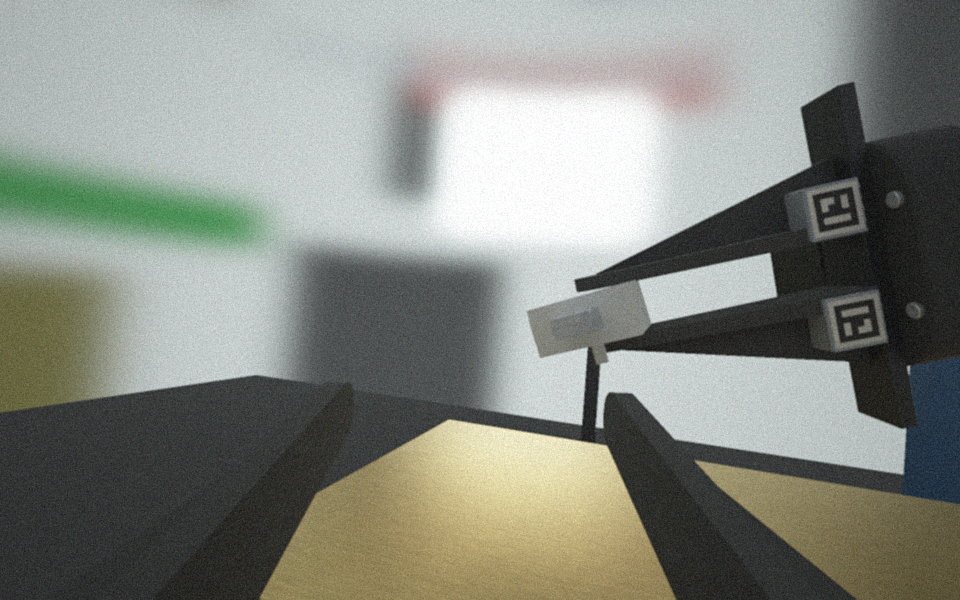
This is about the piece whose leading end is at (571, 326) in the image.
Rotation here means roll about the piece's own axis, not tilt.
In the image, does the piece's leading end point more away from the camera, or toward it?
Toward
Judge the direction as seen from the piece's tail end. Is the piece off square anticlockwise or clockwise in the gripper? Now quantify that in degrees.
5 deg clockwise
